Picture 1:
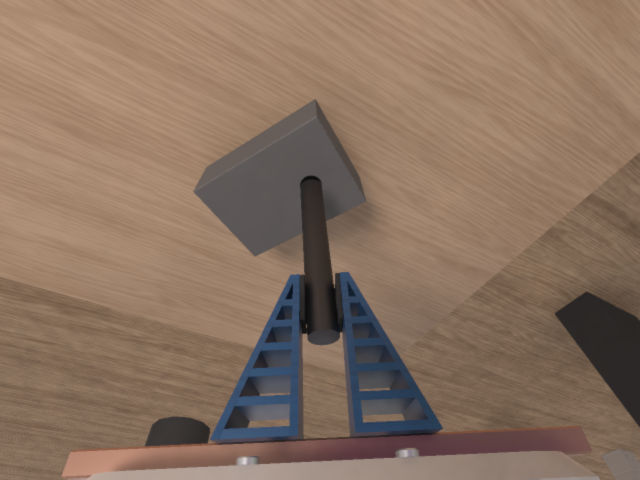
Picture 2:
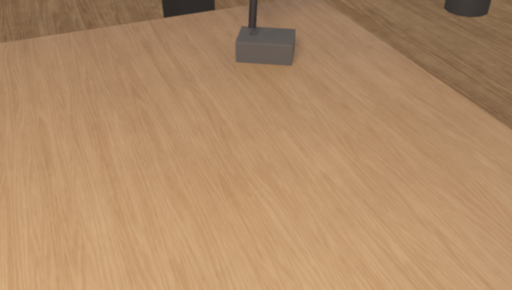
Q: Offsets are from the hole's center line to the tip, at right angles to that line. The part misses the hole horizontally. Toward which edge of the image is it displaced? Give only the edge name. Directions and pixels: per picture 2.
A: left

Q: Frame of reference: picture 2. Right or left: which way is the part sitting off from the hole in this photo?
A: left

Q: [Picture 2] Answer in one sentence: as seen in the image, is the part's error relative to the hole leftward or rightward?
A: Its error is leftward.

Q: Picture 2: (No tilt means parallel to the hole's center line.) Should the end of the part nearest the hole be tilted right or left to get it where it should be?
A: right

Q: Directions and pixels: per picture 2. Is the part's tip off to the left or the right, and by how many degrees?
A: The left, 3°

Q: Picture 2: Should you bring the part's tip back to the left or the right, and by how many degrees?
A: The right, 3°

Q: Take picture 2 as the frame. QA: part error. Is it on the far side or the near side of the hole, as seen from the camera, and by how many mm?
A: Near side, 3.3 mm

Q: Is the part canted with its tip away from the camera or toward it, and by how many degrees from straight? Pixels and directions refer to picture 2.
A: Tip toward the camera, 8°

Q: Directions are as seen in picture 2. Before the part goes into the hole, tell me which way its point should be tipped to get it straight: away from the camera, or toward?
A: Away
